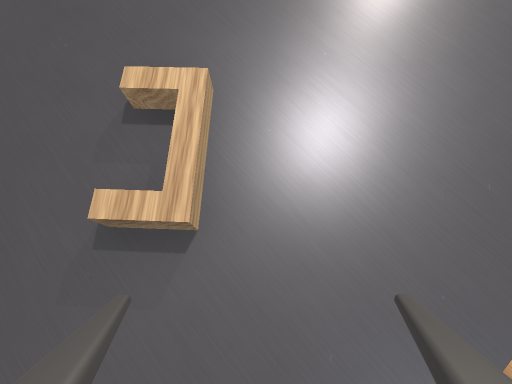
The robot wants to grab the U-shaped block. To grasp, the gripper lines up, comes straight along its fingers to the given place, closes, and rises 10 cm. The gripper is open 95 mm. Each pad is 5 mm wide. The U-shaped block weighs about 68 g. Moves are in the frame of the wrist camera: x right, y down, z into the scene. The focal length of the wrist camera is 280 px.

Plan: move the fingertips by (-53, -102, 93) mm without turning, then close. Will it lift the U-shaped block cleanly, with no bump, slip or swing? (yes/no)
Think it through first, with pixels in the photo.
Open fingertips: (114, 100) and (250, 98)
Their height above the table: 38 mm
Way in: clear.
Between the pads: nothing. They close 14 mm to the side of it.
Answer: no

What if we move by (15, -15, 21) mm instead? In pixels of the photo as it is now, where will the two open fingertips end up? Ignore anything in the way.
(185, 246) and (405, 244)

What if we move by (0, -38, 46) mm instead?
(169, 194) and (350, 192)
